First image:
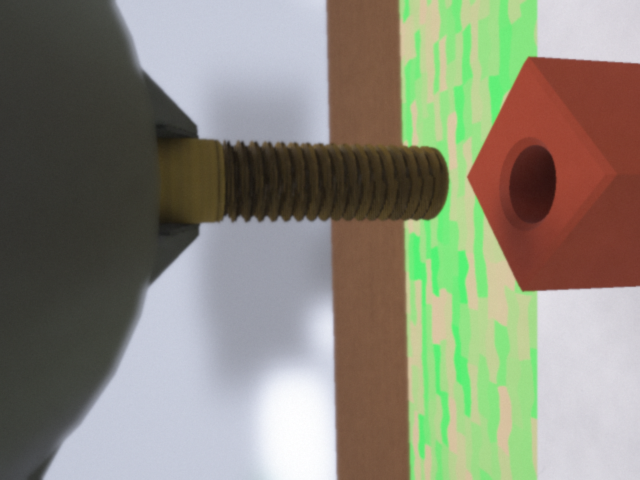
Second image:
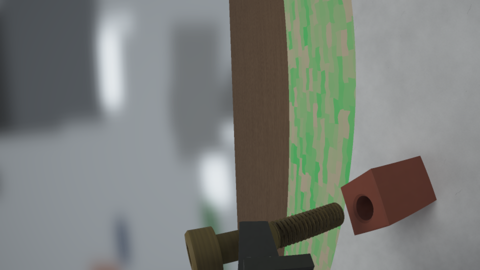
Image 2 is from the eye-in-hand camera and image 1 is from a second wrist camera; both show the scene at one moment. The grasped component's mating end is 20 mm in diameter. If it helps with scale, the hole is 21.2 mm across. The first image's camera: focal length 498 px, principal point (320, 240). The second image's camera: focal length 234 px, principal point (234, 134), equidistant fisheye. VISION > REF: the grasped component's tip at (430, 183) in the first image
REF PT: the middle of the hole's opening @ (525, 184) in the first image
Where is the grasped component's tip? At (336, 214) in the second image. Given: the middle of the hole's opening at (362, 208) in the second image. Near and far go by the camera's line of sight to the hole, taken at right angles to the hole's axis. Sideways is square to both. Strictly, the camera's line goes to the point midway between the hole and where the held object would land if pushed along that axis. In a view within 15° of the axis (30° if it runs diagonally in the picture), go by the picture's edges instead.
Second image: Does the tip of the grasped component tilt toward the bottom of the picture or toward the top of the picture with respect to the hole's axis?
Up
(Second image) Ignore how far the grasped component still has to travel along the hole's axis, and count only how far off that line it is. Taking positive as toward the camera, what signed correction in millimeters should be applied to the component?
+2.5 mm
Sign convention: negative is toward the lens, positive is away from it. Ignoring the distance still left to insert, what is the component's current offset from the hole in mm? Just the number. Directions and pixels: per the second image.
2.5
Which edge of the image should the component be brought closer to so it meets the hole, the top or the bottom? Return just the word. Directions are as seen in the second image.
bottom
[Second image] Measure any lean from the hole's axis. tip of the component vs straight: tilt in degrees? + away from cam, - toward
+4.0°
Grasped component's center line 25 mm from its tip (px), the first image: (342, 182)
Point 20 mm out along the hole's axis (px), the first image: (456, 184)
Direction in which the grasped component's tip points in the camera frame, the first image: [0.96, -0.02, 0.29]
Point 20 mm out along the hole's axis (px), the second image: (344, 214)
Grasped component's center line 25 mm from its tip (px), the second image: (310, 223)
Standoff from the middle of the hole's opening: 25.7 mm
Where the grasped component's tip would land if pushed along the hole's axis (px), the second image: (360, 206)
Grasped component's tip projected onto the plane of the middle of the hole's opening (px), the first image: (517, 184)
